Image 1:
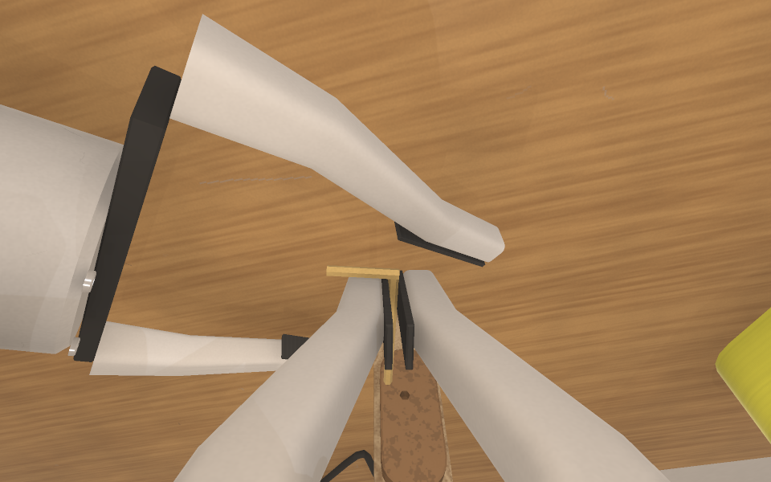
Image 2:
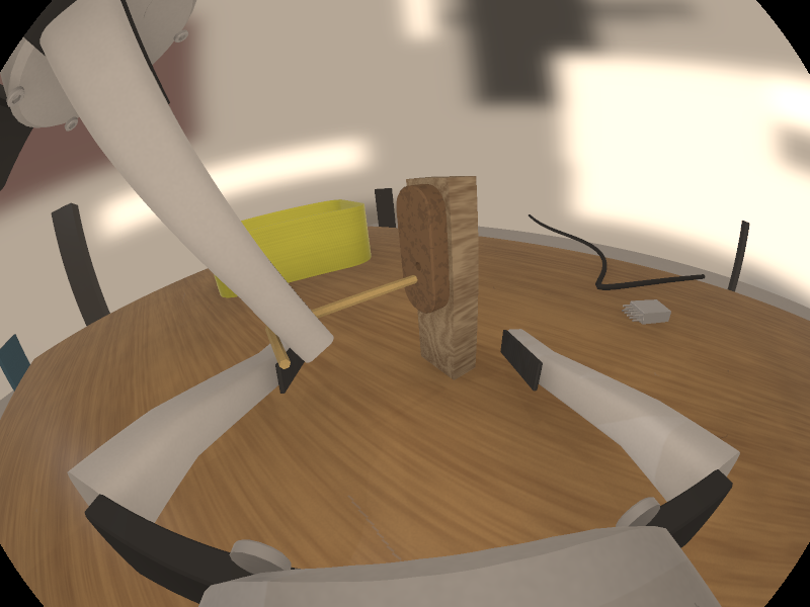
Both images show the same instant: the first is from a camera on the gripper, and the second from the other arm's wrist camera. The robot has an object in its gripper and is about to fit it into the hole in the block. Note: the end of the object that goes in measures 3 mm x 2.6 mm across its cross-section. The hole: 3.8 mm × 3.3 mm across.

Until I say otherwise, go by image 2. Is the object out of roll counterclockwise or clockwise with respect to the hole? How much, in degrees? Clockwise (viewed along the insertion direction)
Can't tell exactly from this view: somewhere between 26° clockwise and 4° counterclockwise. A closer look or another angle would help.

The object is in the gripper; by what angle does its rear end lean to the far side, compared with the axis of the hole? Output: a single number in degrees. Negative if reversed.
0

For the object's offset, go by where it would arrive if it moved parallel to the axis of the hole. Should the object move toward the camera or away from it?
away

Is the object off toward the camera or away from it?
toward
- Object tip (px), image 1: (387, 381)
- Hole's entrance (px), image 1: (404, 395)
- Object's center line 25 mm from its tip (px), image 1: (390, 336)
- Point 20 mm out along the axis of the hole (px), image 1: (408, 362)
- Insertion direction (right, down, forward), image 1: [-0.03, 0.78, 0.63]
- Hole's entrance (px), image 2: (418, 266)
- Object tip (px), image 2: (415, 278)
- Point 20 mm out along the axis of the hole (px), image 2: (371, 280)
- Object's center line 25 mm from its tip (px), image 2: (351, 301)
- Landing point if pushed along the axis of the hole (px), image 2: (428, 274)
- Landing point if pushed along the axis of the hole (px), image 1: (387, 391)

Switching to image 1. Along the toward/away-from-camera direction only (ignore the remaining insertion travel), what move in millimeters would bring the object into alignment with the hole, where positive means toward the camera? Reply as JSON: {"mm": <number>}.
{"mm": 1.0}
